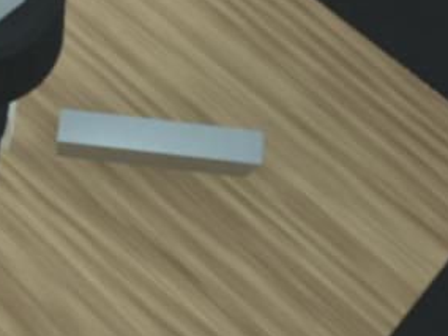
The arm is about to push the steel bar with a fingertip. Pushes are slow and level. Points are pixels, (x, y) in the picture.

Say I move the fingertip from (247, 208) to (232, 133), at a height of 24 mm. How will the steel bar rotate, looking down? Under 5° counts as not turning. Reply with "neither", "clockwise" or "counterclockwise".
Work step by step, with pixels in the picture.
In the picture, it goes mostly up.
The center of mass is at (155, 144). Projected to the push's height, it's at (158, 139).
The push's line passes right of the center of mass.
Pushing up, right of the center of mass, turns it counterclockwise.
Answer: counterclockwise
